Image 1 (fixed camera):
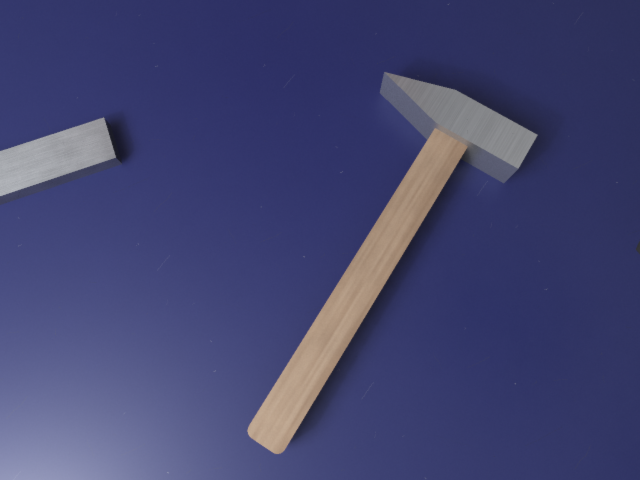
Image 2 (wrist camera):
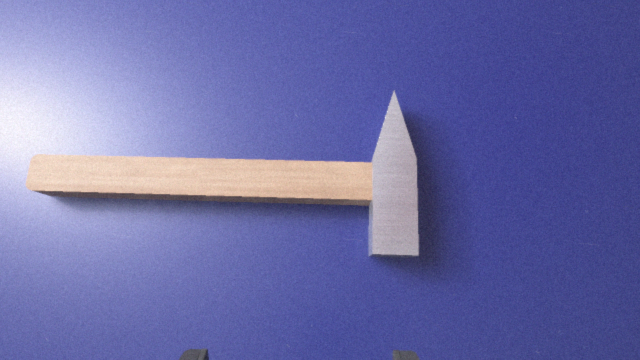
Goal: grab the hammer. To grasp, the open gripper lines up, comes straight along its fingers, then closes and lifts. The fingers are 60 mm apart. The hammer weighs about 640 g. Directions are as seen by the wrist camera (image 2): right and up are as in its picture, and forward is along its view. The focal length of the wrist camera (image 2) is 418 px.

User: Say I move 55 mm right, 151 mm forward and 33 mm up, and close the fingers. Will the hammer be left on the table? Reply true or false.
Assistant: false
